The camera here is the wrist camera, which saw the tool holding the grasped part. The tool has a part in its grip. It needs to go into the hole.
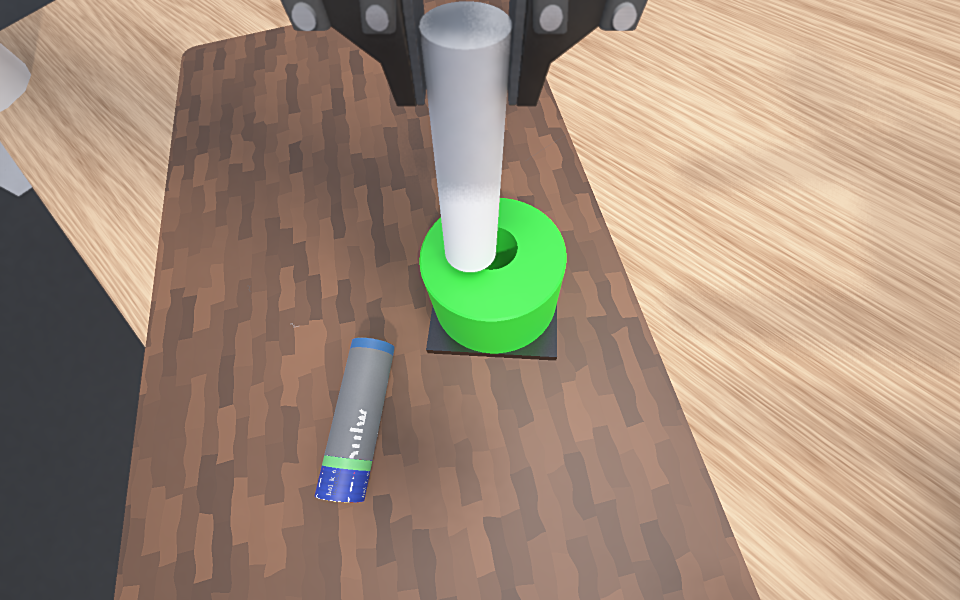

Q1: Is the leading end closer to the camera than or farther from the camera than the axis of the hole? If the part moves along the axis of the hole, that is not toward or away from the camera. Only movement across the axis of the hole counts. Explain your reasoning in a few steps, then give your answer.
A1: Leading end at [470, 251], hole at [491, 247]
Gap along the axis ≈ 6.6 mm
Pushed straight in, it lands at [471, 259]
Its miss has a component of 9.6 px closer to the camera
Scale that way ≈ 1.89 px/mm
Offset = 9.6 / 1.89 = 5.1 mm
Answer: closer
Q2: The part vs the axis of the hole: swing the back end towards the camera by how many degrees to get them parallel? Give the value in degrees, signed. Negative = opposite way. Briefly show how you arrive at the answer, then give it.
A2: If it were straight, the part would be seen about 35° from end-on
It's seen about 37° from end-on
Its back end leans 37 - 35 = 2° farther from the camera, so its leading end points closer to the camera
Answer: 2
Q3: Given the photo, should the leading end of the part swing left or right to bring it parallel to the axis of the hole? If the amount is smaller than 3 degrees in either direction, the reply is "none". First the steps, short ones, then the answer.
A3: Leading end at [470, 251]
50 mm back along its center line: [468, 154]
If it were straight, that would be at [456, 160]
The difference has a component of 12.0 px right
At about 3.19 px/mm, that's 12.0 / 3.19 = 3.8 mm
Its back end leans asin(3.8 / 50) = 4° that way, so its leading end points left
Answer: right
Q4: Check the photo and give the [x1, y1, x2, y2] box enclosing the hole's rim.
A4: [466, 226, 517, 269]
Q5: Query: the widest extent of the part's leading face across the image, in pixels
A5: 51 px
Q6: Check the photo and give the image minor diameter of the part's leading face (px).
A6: 40 px
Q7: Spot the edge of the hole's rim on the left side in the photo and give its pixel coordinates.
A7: [466, 250]
